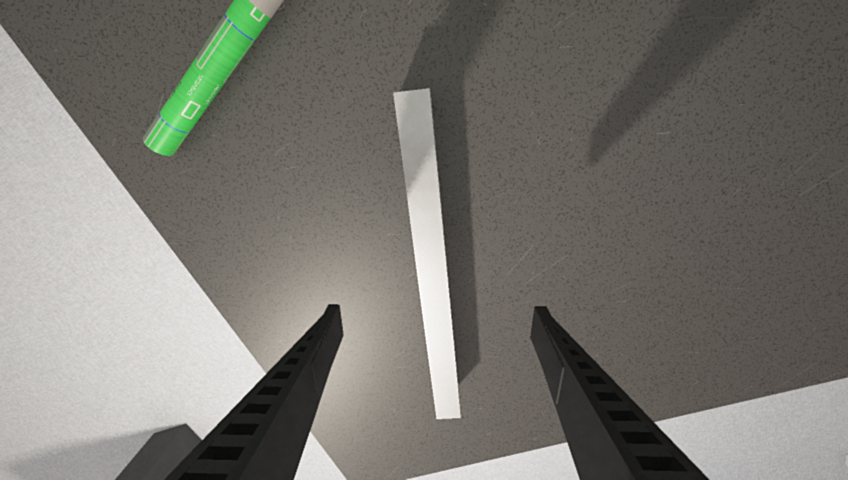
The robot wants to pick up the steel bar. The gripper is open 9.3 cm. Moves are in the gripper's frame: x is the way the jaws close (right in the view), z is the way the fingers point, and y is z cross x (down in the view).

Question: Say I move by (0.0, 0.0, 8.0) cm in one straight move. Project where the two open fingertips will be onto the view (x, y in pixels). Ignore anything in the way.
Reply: (370, 251) and (502, 252)

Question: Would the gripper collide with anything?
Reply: Yes.

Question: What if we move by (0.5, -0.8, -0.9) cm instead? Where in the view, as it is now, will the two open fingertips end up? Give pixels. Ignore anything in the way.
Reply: (345, 317) and (549, 319)

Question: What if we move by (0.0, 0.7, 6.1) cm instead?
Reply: (366, 273) and (506, 273)

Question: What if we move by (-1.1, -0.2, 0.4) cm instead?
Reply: (321, 311) and (507, 313)

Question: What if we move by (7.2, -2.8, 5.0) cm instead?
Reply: (479, 230) and (640, 230)
